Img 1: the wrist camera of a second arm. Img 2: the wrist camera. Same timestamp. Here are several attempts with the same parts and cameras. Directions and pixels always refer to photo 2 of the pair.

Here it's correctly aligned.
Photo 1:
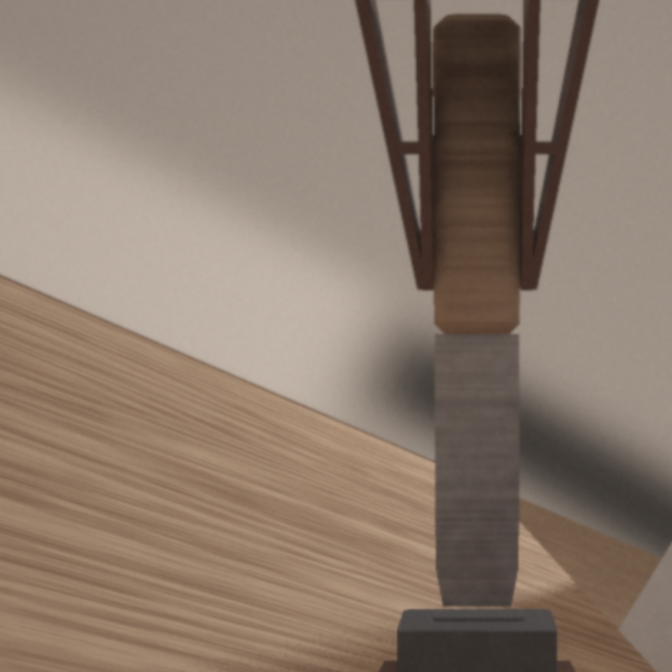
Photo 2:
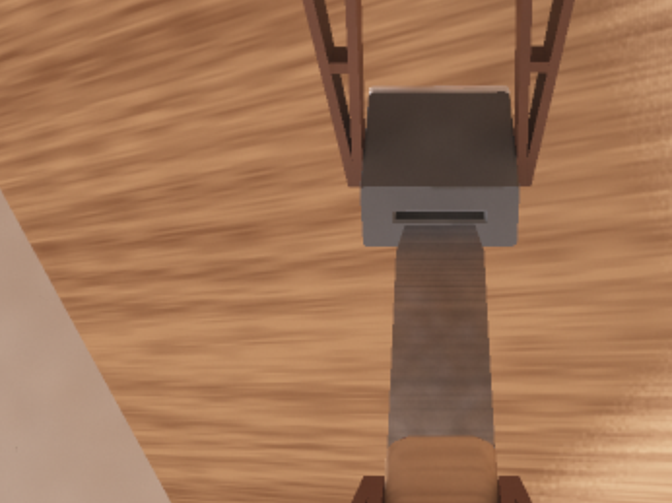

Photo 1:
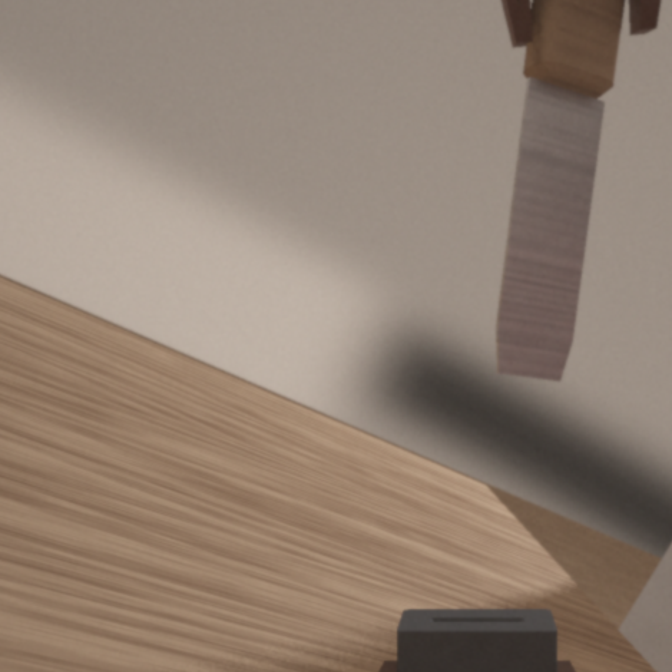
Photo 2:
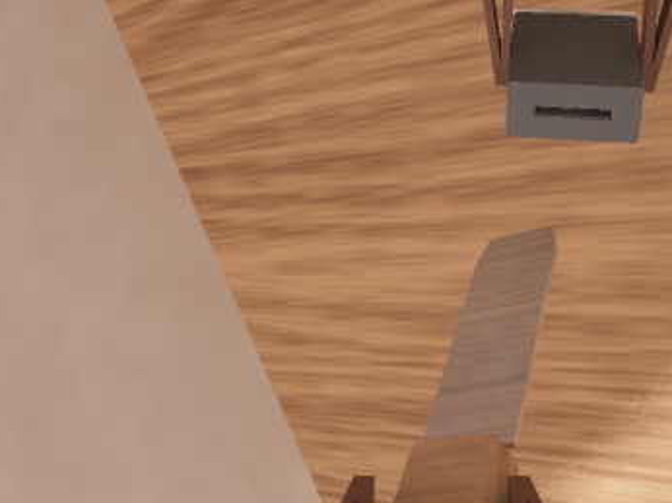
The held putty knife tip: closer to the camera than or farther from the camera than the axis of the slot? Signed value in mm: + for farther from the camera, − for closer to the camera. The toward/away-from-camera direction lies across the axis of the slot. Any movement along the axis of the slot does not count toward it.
-4
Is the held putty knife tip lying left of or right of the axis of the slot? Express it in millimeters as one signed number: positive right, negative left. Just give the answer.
-10

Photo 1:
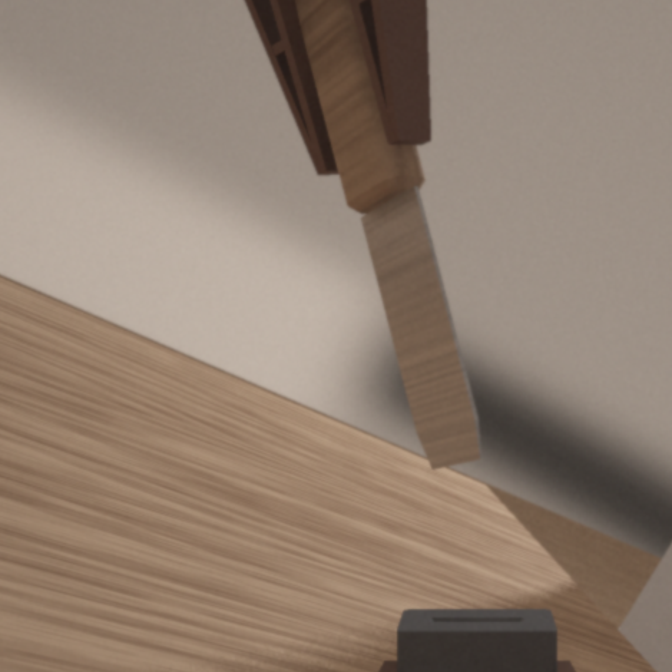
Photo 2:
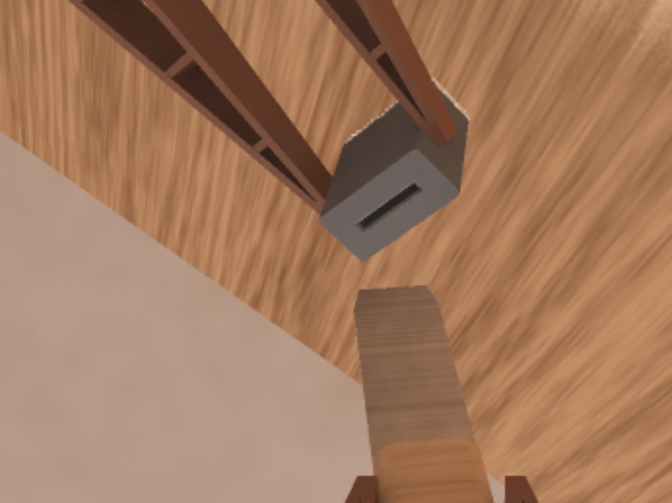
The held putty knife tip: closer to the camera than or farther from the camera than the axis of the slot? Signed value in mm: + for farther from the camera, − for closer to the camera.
-2
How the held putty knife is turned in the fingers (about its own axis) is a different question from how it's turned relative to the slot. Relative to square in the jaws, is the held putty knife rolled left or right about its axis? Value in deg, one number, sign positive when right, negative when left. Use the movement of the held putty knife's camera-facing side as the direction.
0
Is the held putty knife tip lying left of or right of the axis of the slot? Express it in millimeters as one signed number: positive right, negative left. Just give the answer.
+4
